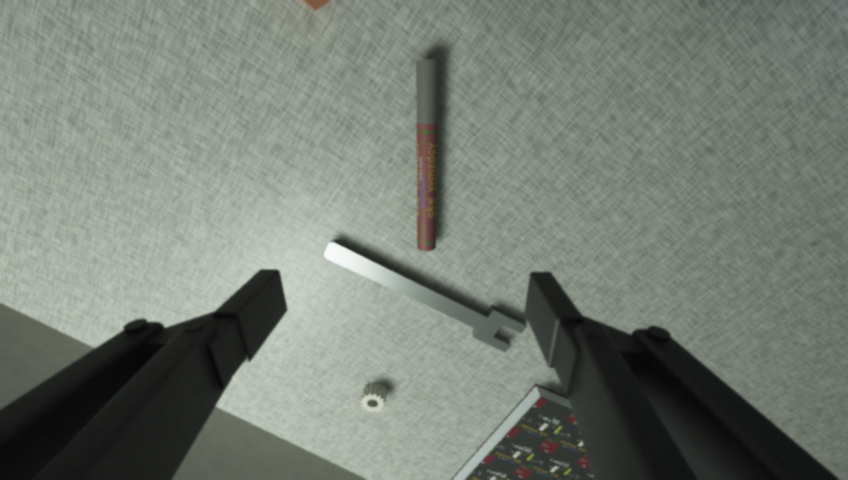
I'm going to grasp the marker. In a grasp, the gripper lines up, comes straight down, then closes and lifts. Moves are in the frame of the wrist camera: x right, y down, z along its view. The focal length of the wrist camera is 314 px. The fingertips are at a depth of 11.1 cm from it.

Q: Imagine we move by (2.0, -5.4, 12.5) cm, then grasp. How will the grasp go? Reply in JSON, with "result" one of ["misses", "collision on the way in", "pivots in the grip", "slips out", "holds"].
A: {"result": "misses"}
